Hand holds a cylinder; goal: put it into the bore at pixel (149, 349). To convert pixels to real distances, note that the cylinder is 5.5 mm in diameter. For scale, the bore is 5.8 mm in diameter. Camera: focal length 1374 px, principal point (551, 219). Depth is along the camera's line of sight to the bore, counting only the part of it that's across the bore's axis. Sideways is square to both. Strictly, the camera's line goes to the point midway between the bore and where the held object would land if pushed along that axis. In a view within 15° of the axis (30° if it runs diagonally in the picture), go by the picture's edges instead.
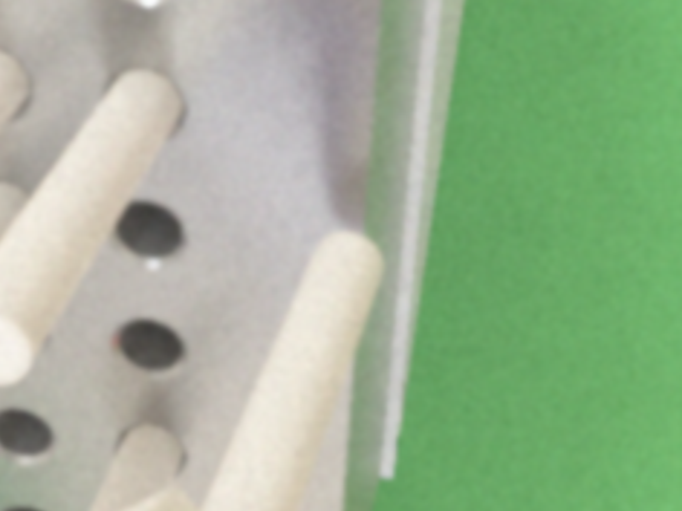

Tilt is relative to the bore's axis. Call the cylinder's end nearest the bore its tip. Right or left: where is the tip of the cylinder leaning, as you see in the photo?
right
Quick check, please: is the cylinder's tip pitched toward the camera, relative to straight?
Yes
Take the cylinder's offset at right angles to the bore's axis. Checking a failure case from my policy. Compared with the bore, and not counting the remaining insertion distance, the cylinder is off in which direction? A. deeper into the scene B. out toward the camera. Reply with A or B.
B
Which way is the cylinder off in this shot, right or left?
It's off to the right.
